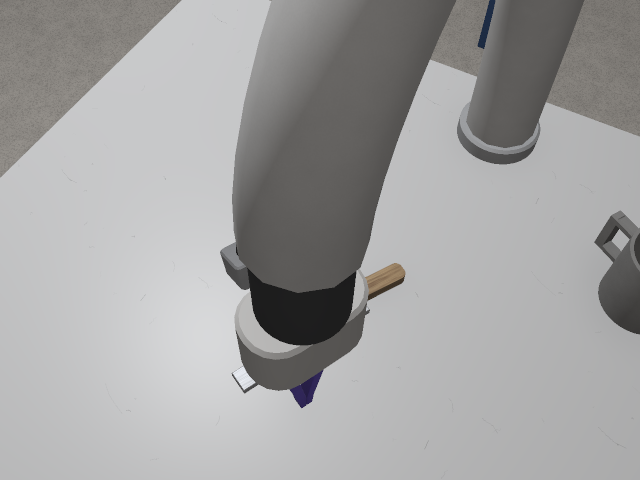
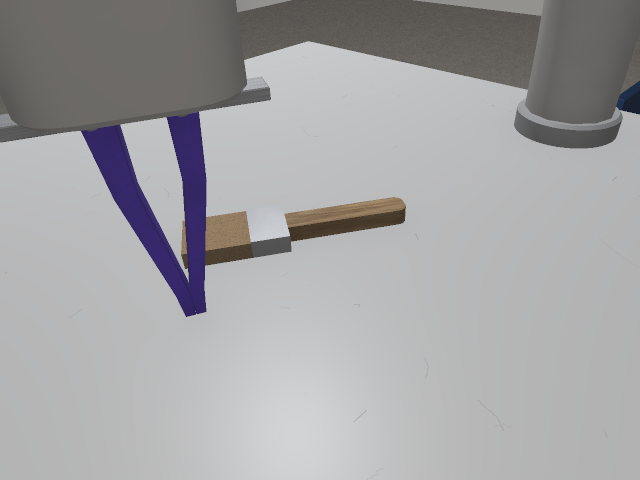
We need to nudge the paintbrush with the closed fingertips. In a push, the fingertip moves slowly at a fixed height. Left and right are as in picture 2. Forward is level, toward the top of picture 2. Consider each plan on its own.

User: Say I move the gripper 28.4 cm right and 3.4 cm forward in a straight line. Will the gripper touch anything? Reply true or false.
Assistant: false

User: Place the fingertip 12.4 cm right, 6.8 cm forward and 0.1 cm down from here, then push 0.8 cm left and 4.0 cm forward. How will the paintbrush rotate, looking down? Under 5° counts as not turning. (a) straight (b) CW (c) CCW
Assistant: c

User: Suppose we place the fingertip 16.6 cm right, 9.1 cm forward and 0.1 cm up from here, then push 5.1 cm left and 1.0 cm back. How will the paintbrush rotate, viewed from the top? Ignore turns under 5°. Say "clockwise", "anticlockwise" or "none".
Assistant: none
